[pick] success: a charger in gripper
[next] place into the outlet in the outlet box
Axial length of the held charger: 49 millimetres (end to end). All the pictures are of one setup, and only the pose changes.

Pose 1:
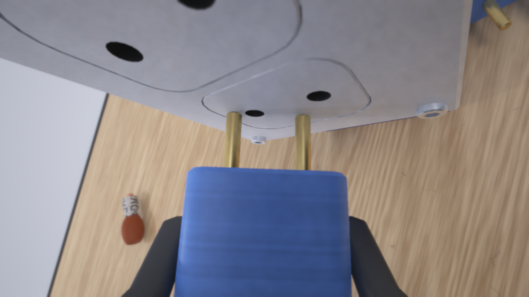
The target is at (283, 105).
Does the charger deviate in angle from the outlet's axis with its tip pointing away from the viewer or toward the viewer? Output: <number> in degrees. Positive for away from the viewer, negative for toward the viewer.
0
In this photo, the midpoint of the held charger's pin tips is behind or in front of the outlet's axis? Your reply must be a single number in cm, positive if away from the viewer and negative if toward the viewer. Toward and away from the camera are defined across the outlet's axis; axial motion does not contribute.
0.62
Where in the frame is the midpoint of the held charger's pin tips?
(268, 115)
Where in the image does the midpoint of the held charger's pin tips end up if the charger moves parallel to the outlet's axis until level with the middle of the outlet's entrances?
(268, 114)

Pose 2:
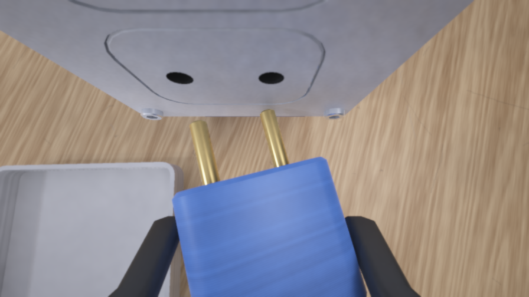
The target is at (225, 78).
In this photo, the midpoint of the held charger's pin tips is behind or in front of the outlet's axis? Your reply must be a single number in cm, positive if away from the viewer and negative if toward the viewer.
1.41
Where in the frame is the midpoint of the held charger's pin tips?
(233, 116)
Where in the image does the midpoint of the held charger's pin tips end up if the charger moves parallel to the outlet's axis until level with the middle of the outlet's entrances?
(234, 103)

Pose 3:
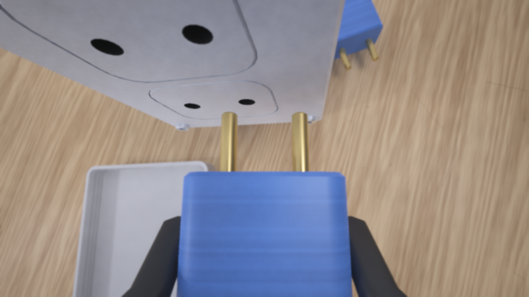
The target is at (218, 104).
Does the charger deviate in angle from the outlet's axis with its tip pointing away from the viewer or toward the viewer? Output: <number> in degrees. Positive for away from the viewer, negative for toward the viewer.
0
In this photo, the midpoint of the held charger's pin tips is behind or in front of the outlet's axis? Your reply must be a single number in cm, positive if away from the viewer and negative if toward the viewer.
-1.32
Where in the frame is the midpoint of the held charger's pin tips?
(264, 113)
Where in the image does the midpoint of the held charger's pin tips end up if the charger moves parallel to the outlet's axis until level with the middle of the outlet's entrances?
(264, 89)

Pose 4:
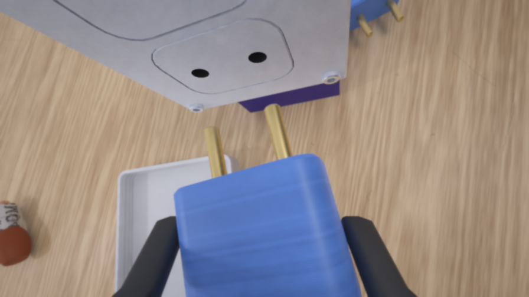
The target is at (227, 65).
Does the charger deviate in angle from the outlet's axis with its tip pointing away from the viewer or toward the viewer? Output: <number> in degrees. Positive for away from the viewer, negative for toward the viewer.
3
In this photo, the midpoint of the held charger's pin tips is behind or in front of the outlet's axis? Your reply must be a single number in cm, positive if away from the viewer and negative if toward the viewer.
-0.10
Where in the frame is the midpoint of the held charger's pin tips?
(240, 118)
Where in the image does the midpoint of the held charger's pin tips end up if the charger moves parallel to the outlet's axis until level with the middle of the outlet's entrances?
(236, 63)

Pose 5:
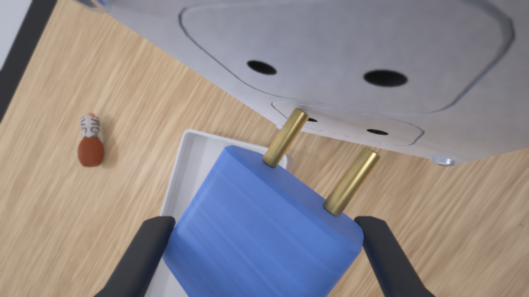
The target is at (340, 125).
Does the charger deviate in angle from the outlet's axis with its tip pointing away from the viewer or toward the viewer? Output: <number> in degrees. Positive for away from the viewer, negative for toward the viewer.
-4
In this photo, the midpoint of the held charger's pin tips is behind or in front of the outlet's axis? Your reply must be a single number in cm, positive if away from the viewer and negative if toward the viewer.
-1.11
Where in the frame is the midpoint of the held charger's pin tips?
(335, 129)
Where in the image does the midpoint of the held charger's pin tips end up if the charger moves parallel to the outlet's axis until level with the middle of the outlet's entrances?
(339, 114)

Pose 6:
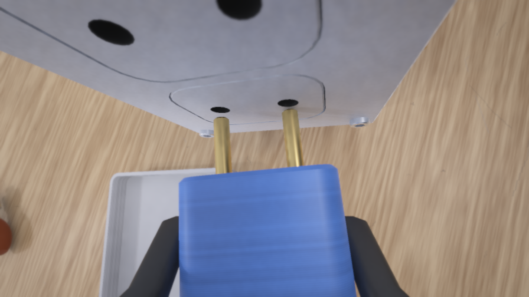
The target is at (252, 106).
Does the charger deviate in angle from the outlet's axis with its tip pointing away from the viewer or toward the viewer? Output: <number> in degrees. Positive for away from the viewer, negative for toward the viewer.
2
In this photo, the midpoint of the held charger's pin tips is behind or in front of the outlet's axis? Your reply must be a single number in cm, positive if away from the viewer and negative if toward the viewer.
0.22
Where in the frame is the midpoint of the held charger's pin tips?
(254, 114)
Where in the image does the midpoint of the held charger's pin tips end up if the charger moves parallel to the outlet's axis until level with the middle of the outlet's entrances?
(254, 109)

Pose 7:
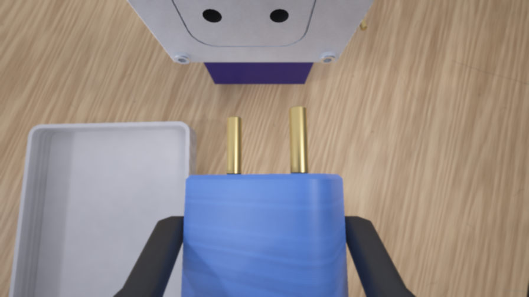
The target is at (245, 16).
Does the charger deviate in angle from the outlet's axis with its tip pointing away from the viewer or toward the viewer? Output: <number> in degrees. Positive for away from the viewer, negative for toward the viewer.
0
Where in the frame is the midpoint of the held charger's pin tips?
(263, 112)
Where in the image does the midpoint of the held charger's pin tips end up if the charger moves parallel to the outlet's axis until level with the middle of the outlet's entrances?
(263, 16)

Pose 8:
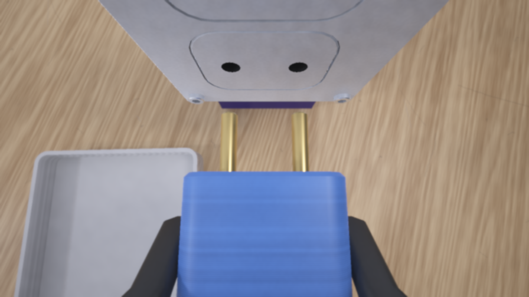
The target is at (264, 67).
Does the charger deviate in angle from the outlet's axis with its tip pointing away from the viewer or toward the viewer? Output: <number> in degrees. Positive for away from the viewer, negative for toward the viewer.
0
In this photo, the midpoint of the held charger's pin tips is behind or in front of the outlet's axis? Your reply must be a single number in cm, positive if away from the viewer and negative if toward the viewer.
0.00
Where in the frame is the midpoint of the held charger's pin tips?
(264, 113)
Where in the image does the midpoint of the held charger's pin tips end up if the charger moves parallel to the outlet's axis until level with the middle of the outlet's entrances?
(264, 67)
